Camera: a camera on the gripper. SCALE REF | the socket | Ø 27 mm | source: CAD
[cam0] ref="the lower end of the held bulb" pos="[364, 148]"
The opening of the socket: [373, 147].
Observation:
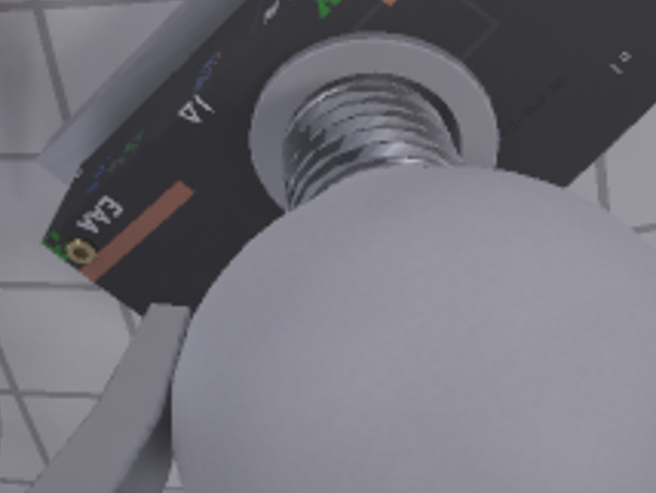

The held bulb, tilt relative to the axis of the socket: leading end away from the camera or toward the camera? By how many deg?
0 deg
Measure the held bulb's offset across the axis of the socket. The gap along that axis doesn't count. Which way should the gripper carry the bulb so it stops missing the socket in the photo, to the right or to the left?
It should carry it to the right.
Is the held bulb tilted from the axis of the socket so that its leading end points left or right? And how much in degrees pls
Left, 9 deg
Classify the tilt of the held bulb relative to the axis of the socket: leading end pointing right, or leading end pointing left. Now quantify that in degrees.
Left, 9 deg
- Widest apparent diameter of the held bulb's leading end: 155 px
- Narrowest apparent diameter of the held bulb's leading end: 125 px
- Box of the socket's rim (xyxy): [286, 73, 461, 216]
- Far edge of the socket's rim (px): [371, 216]
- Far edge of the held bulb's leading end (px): [362, 209]
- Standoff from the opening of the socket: 0.0020 m
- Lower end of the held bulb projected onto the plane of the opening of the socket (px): [364, 141]
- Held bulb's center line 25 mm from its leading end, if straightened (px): [361, 241]
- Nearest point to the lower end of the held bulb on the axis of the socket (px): [373, 154]
